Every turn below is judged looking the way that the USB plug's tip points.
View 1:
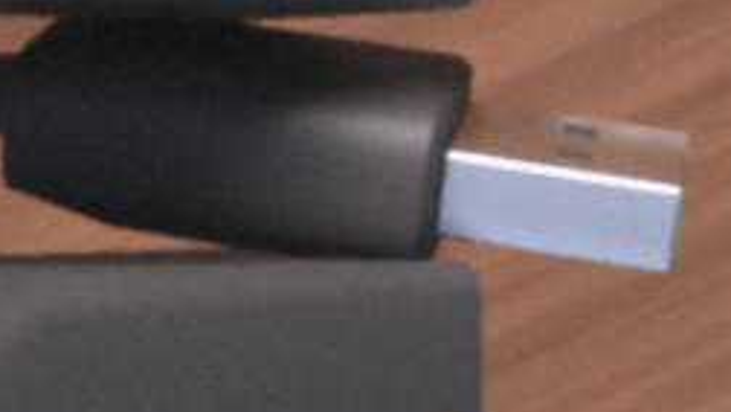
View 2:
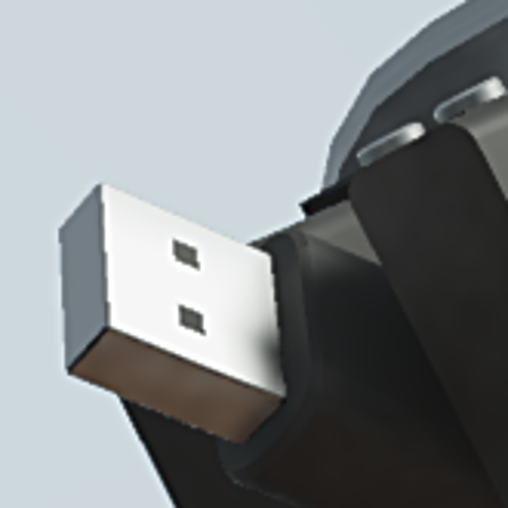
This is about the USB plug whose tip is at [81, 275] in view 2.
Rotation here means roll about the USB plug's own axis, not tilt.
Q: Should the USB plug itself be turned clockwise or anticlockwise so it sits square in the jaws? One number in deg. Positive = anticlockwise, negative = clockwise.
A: 14
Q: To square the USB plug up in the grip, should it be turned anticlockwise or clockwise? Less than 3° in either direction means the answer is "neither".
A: anticlockwise
